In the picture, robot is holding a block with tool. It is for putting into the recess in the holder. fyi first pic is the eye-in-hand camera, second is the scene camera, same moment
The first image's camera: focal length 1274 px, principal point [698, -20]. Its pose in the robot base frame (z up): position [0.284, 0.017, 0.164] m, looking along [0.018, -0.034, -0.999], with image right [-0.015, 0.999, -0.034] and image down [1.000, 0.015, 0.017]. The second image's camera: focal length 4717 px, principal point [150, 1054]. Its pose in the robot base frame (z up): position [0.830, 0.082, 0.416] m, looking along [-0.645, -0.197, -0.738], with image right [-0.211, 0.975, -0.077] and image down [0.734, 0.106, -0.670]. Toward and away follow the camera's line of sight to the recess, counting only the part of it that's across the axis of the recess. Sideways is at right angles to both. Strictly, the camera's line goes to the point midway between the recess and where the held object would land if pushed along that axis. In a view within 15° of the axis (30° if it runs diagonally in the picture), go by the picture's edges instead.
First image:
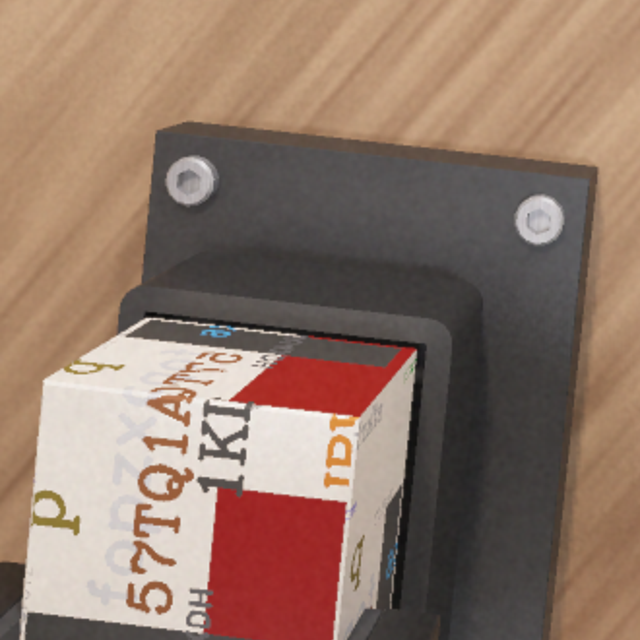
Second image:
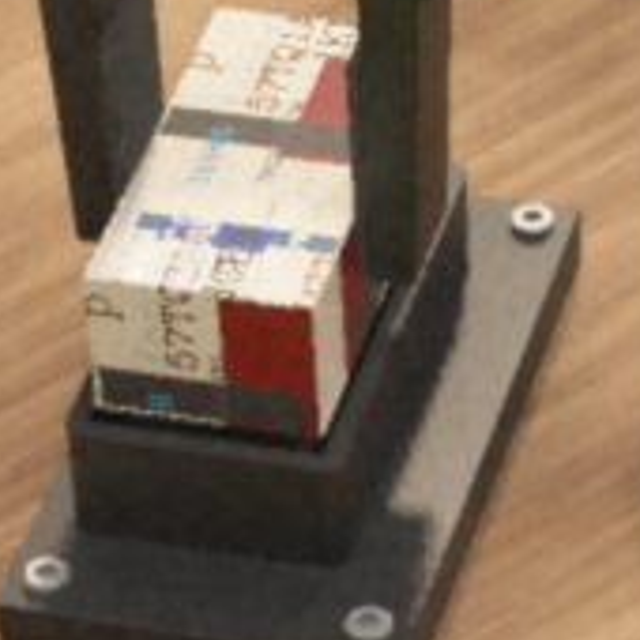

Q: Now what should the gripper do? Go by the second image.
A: It's lined up and straight, so push it straight in.
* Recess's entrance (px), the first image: [258, 592]
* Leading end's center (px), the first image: [257, 591]
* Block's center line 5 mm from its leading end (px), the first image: [238, 615]
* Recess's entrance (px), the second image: [270, 293]
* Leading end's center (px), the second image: [272, 283]
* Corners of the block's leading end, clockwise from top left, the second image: [226, 137], [439, 165], [321, 440], [97, 407]
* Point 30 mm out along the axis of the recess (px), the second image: [256, 105]
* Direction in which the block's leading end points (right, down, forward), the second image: [0.08, 0.67, 0.74]
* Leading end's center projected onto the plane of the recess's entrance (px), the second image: [272, 290]
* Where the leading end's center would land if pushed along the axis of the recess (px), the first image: [260, 586]
